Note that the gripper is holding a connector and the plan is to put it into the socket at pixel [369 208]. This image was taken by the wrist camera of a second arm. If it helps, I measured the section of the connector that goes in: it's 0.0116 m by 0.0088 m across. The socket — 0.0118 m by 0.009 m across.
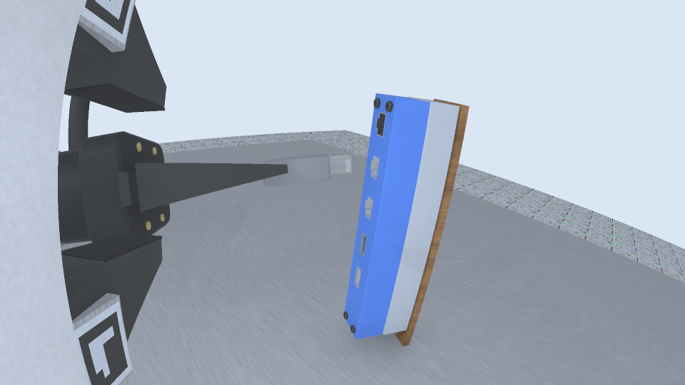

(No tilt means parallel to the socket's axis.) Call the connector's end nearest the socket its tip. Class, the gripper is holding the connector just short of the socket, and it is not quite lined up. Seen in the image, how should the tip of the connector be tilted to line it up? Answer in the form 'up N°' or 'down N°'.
down 6°
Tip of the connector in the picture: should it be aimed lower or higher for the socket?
lower
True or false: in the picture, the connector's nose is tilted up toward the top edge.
True
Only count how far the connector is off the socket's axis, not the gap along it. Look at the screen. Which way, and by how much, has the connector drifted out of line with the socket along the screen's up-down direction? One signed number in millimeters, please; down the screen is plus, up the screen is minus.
-27.2 mm
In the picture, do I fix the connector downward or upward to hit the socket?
Fix it downward in the picture.
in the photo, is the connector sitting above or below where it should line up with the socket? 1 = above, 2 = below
1
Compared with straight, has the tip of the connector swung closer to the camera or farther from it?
closer
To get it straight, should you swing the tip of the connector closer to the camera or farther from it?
farther
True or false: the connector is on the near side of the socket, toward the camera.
False
